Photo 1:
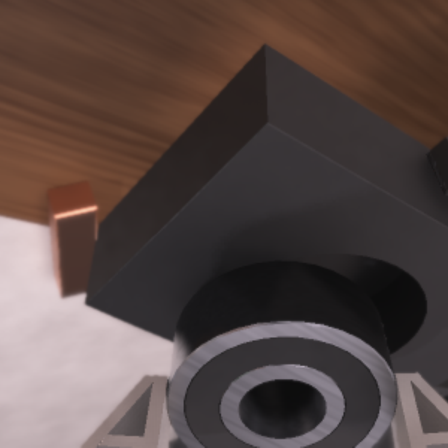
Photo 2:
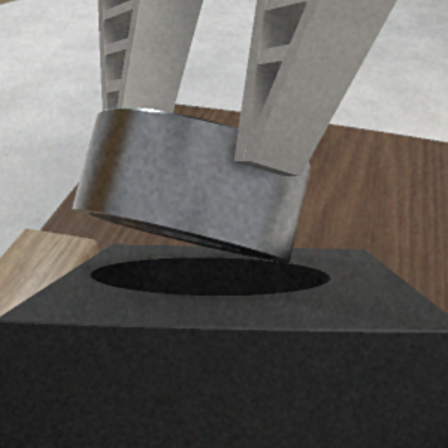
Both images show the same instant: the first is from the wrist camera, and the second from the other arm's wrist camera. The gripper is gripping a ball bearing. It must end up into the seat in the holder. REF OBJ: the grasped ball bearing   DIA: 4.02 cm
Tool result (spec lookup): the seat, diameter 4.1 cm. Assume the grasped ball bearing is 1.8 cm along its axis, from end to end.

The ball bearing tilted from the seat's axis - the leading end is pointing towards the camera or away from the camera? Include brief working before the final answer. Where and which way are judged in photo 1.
If it were straight, the ball bearing would be seen about 56° from end-on
It's seen about 41° from end-on
Its rear end leans 56 - 41 = 15° towards the camera, so its leading end points away from the camera
Final answer: Away
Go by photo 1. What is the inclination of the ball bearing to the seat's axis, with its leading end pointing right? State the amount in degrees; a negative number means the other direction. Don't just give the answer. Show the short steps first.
Leading end at (279, 345)
10 mm back along its center line: (281, 381)
If it were straight, that would be at (281, 390)
The difference has a component of 0.9 px right
At about 5.51 px/mm, that's 0.9 / 5.51 = 0.2 mm
Its rear end leans asin(0.2 / 10) = 1° that way, so its leading end points left
Final answer: -1
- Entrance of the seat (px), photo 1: (324, 320)
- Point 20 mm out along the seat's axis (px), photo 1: (331, 408)
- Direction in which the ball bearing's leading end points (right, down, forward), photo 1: [-0.01, -0.34, 0.94]
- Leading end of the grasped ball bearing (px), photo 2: (180, 236)
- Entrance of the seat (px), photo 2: (210, 273)
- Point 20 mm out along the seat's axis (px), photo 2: (212, 155)
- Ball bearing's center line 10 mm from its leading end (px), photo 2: (194, 182)
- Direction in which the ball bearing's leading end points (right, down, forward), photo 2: [-0.23, 0.97, -0.03]
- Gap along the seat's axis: 5.6 mm
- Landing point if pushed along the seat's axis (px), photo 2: (180, 267)
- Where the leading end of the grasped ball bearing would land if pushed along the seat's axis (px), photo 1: (278, 322)
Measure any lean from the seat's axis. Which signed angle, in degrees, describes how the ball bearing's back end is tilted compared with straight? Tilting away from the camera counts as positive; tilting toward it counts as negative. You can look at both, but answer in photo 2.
+9°
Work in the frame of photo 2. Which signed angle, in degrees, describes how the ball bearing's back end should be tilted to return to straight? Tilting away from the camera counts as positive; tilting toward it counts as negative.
-9°
